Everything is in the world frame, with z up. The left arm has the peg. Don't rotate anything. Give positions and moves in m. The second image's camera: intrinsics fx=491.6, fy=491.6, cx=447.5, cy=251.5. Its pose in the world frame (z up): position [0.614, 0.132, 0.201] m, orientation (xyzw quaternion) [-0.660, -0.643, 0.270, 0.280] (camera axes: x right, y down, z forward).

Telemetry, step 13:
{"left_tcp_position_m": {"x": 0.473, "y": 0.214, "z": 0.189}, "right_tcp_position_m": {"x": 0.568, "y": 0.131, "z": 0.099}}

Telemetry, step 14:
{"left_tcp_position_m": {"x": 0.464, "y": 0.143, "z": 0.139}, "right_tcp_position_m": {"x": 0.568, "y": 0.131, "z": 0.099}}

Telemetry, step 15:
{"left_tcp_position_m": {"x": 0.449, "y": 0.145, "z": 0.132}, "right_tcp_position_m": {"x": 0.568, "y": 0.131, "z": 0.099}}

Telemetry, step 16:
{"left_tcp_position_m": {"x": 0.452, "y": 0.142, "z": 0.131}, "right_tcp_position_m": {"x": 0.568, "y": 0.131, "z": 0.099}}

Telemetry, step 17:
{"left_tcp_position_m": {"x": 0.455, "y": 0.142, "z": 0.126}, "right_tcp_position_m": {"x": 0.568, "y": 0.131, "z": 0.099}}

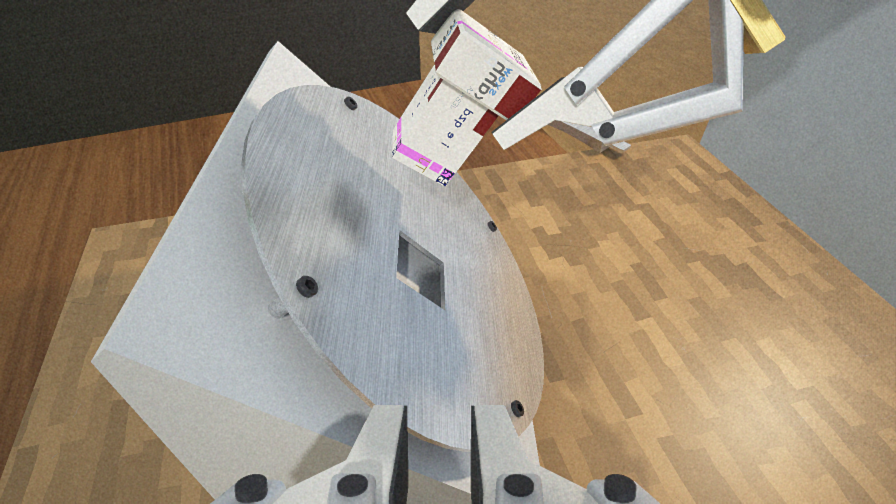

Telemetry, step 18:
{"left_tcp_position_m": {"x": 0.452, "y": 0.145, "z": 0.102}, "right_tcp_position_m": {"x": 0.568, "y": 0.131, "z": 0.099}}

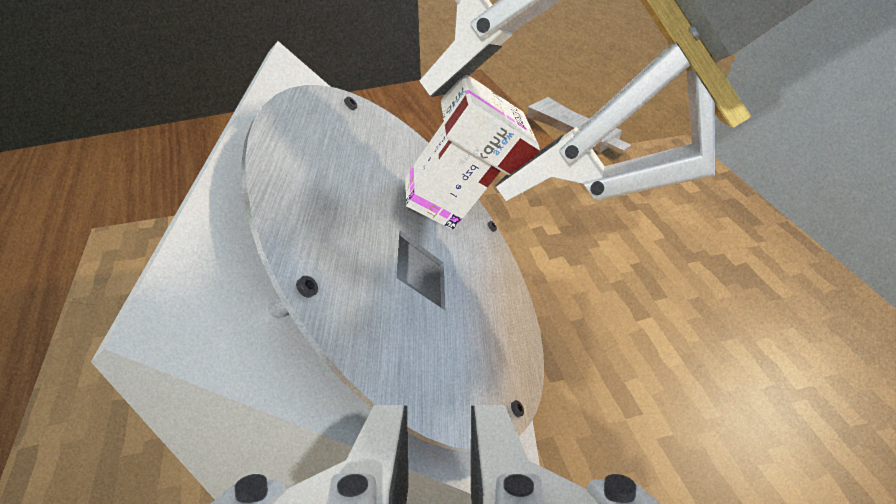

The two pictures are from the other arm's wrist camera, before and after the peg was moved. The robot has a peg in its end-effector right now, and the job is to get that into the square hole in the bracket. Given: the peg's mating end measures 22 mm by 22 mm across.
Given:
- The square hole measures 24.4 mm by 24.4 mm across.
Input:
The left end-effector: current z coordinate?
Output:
0.102
